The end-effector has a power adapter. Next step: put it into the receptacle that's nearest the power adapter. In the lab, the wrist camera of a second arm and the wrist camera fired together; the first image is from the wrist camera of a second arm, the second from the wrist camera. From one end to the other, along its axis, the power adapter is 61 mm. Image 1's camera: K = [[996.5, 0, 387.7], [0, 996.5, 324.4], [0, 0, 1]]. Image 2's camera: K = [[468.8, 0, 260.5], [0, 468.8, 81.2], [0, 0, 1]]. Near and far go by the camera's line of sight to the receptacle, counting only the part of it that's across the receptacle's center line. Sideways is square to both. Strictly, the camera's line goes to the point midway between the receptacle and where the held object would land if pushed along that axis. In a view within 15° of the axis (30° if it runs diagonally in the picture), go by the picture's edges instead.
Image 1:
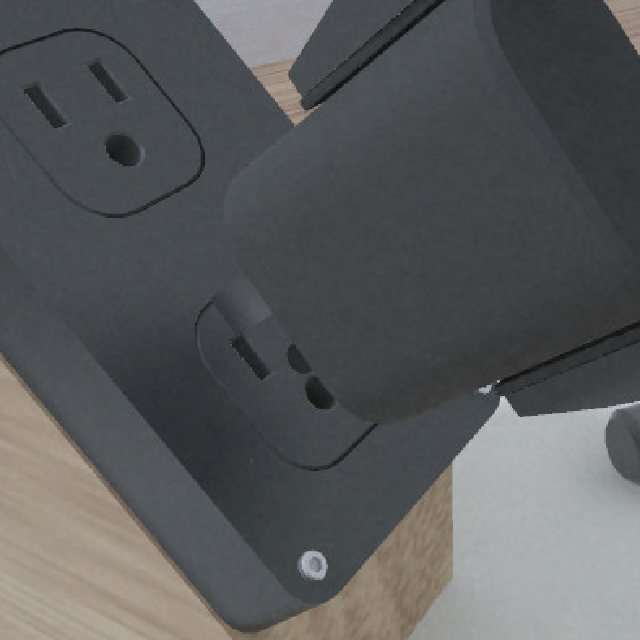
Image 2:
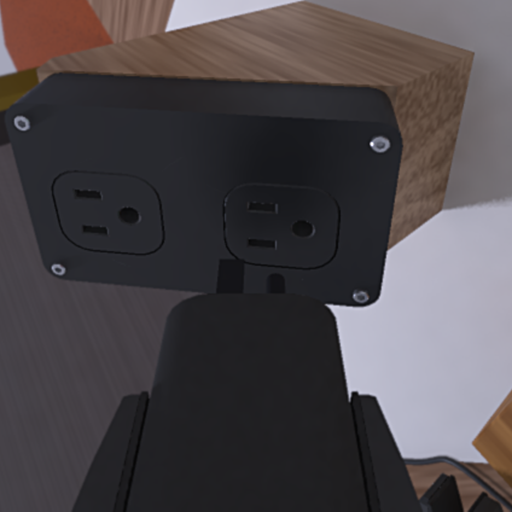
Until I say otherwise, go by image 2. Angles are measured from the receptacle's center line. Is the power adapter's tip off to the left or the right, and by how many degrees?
The left, 6°

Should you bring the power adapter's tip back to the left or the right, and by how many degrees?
The right, 6°

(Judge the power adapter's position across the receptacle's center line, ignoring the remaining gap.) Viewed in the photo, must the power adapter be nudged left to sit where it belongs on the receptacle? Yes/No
No

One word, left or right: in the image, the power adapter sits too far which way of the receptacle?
left

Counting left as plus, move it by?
-5.5 mm

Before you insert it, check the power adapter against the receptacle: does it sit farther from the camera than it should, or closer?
Farther
